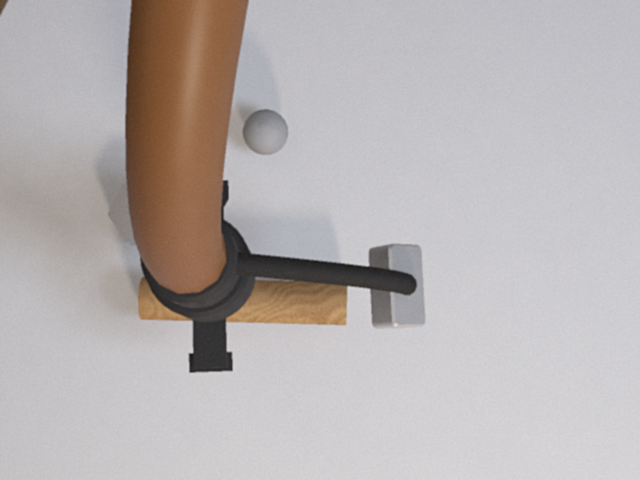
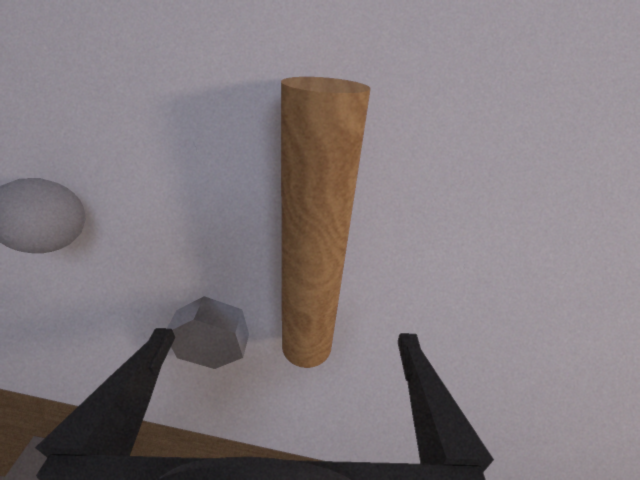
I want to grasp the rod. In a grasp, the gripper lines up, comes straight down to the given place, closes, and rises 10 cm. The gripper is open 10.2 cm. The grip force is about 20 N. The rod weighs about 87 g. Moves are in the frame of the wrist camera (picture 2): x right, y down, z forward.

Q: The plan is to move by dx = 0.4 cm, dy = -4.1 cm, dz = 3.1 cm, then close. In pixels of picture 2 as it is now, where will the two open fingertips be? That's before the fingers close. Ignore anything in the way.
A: (207, 242) and (389, 245)

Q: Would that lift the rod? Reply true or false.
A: true
